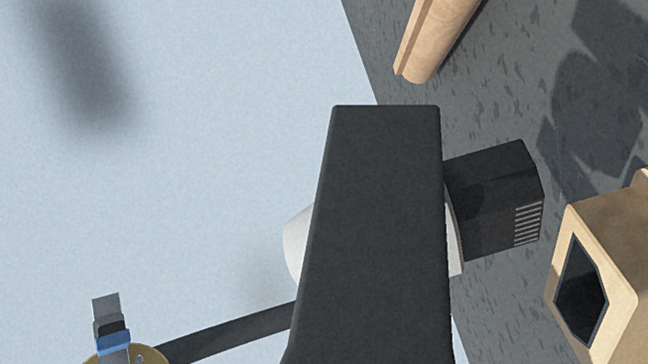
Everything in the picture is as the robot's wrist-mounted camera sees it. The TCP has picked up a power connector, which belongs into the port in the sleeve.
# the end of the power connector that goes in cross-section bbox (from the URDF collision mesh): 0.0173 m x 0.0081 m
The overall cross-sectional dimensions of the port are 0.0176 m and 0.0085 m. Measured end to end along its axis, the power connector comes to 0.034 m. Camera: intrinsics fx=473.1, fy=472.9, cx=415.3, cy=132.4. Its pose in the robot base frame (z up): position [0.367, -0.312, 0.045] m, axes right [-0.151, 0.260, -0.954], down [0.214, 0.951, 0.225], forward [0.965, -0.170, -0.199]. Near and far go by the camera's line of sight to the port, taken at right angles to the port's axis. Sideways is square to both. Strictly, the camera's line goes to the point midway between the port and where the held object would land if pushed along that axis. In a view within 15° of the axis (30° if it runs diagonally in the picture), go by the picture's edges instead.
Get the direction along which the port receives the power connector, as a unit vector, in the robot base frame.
[0.00, 0.00, -1.00]
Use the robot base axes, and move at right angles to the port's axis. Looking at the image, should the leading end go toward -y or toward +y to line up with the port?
+y
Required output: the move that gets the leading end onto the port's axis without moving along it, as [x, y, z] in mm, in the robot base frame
[2.7, 15.8, 0.0]
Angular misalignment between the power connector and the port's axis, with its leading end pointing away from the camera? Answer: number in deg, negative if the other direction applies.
-9
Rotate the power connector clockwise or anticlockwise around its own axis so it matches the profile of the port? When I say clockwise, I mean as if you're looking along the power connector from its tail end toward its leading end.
anticlockwise
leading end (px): (531, 195)
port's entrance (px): (579, 297)
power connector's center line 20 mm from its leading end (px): (397, 235)
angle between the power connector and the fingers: 76°
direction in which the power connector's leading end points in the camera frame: [0.96, -0.27, 0.05]
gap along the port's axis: 3.7 mm
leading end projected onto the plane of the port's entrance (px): (553, 189)
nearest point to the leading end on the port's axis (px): (557, 305)
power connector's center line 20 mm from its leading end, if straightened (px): (397, 233)
